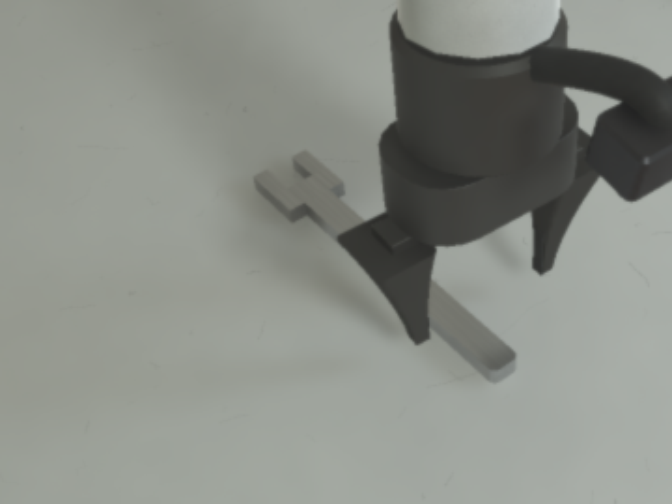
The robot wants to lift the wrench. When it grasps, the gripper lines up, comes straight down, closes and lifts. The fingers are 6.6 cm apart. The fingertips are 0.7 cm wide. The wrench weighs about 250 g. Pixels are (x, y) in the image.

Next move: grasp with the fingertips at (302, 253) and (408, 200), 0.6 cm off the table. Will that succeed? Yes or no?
Yes
